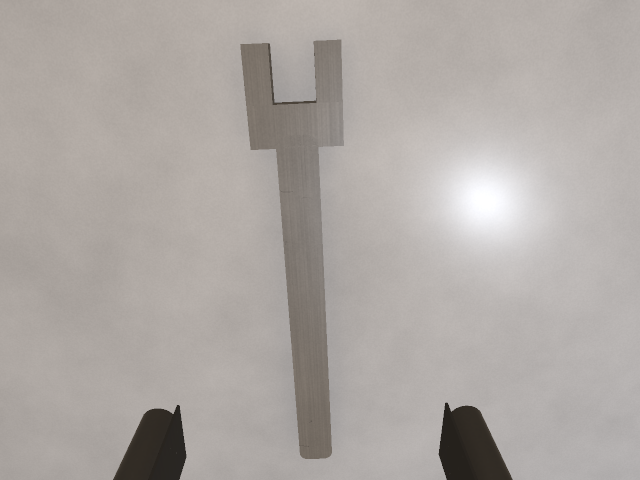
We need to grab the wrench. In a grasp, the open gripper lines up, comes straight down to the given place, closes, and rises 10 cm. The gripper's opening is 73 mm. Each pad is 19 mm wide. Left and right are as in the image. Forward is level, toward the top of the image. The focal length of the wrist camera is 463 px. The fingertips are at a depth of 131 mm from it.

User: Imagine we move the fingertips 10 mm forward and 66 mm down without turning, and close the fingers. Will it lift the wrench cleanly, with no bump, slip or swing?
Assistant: No.

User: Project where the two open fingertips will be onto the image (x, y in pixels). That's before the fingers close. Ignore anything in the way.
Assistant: (223, 289) and (403, 289)
